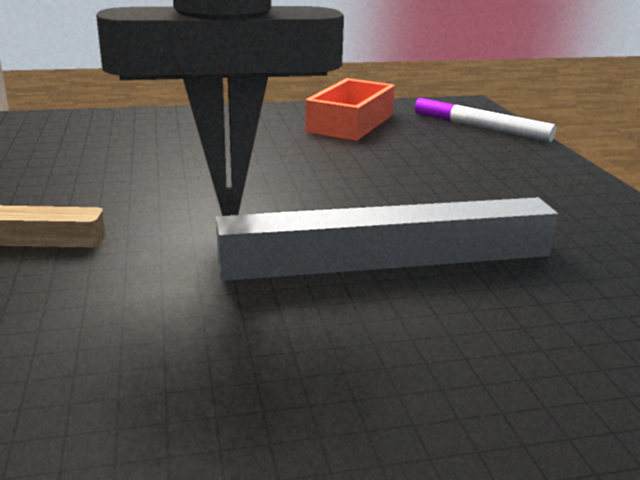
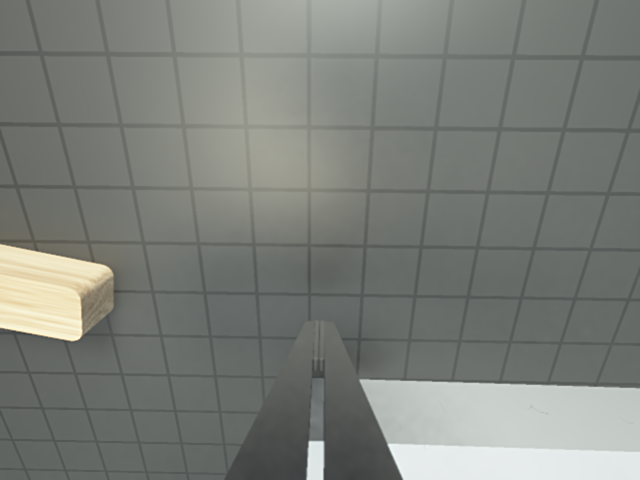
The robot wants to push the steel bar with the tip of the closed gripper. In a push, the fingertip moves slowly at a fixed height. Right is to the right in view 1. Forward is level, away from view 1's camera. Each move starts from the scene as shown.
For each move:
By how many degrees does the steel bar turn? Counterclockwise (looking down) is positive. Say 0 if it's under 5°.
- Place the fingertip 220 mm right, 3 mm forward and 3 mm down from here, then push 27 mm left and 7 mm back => 0
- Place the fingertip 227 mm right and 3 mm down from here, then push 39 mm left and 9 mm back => 0
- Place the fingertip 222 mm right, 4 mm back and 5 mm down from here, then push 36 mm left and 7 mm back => 0
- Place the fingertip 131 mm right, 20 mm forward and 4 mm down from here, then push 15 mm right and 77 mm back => -28
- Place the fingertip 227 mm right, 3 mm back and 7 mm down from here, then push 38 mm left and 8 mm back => 0
